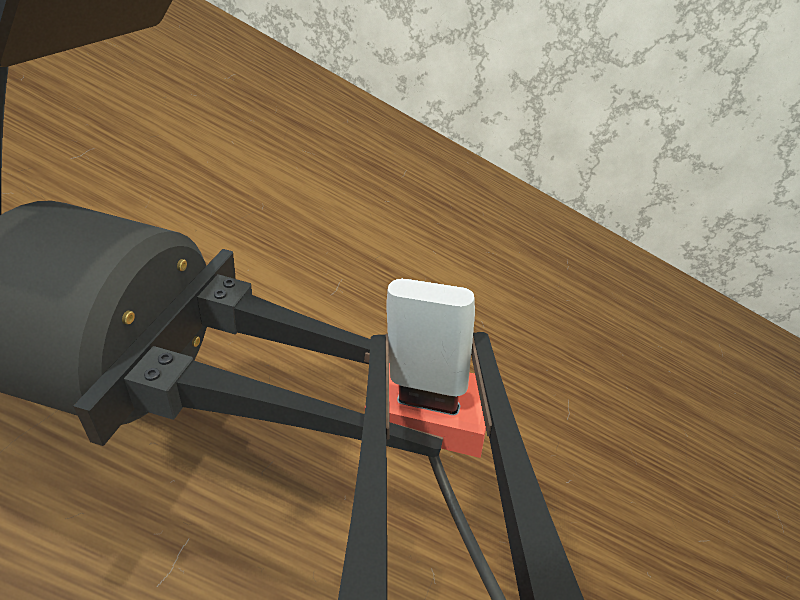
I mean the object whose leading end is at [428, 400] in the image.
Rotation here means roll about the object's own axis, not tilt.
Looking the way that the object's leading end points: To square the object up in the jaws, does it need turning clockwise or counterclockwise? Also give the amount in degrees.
Counterclockwise, 18 deg
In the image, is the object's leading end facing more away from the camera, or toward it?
Away
